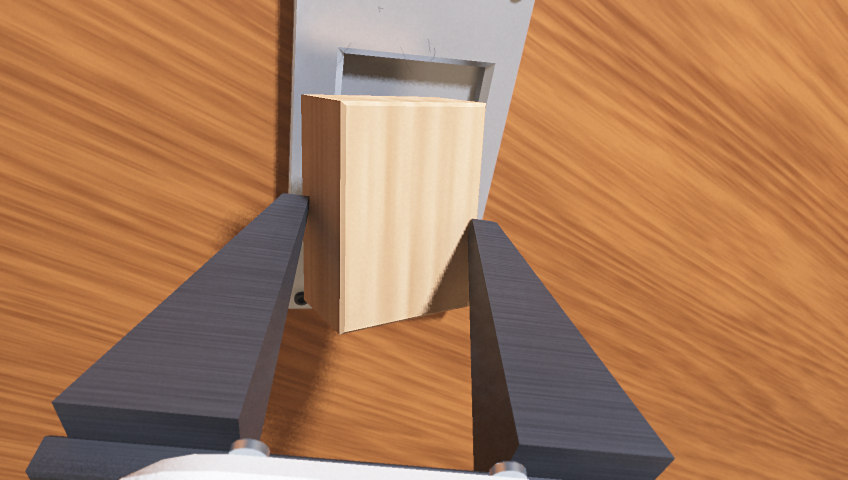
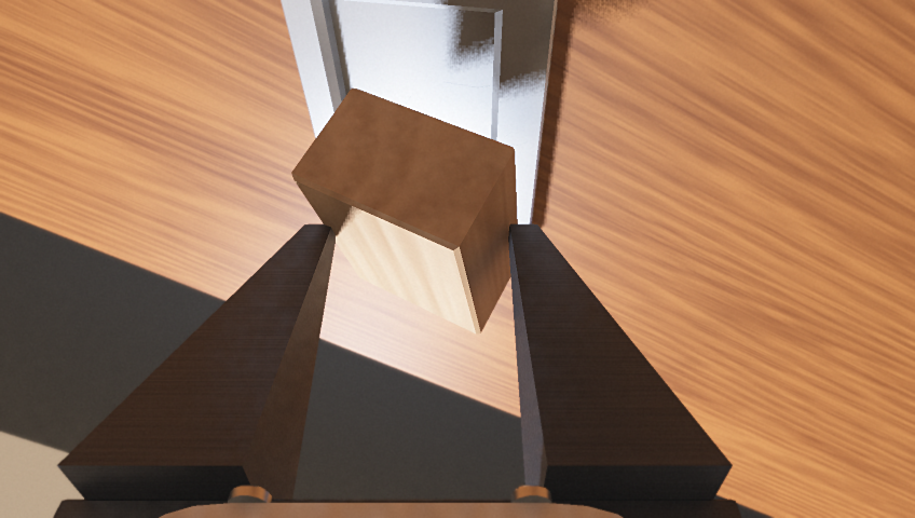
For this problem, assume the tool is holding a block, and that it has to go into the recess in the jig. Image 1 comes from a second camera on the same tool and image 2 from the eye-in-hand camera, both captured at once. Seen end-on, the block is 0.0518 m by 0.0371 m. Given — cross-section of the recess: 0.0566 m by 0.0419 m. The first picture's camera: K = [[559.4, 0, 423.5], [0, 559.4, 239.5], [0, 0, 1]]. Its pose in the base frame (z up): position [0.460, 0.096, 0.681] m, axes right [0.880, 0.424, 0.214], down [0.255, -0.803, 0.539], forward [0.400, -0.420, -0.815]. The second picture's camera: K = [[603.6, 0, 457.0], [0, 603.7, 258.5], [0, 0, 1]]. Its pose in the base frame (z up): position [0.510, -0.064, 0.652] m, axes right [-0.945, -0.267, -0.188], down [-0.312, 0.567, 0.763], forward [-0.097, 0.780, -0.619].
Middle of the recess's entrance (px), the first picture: (405, 154)
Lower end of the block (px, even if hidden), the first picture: (368, 196)
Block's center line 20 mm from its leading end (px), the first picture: (406, 213)
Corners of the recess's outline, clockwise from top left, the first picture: (344, 55), (487, 69), (453, 232), (331, 230)
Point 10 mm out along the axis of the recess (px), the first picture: (411, 168)
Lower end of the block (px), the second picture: (448, 182)
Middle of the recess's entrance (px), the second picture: (413, 110)
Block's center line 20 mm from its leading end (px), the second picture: (405, 252)
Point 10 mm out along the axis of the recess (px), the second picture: (404, 133)
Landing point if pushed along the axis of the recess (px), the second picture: (468, 113)
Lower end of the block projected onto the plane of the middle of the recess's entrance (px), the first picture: (356, 154)

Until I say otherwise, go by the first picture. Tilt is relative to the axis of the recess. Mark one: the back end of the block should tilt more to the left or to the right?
left

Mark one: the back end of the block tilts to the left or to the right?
right

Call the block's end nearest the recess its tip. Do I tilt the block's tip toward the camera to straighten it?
Yes.

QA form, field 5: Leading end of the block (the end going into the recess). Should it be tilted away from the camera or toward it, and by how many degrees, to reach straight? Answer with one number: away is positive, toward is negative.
-7°

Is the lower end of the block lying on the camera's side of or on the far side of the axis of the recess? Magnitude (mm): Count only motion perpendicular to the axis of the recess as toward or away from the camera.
Camera's side, 5.5 mm

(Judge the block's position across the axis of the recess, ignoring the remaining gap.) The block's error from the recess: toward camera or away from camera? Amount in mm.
Toward camera, 5.5 mm.

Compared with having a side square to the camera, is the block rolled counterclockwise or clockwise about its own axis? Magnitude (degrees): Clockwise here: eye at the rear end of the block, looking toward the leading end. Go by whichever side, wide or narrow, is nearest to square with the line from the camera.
Counterclockwise, 26°

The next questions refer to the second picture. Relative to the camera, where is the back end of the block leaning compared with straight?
Away from the camera
